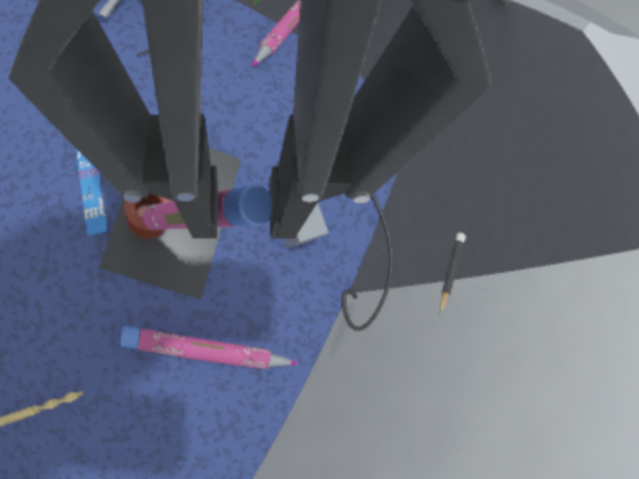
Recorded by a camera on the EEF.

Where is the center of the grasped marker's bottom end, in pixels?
[142, 219]
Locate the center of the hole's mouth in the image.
[148, 205]
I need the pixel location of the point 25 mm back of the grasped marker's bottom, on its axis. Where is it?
[154, 217]
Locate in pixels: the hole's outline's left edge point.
[135, 204]
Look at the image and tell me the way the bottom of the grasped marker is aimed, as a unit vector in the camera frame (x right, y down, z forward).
[-0.52, -0.06, 0.85]
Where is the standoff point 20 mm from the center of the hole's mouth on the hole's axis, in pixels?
[149, 196]
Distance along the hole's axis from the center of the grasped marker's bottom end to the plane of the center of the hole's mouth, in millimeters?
Can't tell exactly at this size: about 0 to 10 mm. A closer look would help.
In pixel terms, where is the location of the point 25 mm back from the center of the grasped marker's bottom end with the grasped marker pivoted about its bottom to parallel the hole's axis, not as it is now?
[142, 209]
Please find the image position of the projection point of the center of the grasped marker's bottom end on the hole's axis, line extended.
[148, 204]
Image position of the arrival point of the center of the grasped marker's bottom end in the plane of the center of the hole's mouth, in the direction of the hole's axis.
[142, 219]
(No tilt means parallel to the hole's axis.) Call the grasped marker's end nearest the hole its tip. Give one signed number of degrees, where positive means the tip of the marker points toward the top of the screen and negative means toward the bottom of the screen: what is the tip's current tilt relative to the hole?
10
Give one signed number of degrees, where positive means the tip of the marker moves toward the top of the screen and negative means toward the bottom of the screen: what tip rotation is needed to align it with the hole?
-10
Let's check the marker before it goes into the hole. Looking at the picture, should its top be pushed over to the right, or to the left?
Left
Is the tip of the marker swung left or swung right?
It's swung left.
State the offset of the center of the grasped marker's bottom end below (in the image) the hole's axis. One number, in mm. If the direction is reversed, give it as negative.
10.3
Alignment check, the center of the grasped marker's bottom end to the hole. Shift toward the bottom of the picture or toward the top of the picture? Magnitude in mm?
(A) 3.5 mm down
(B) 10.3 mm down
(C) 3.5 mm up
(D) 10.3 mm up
D
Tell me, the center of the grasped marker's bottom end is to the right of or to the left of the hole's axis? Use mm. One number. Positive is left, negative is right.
3.9
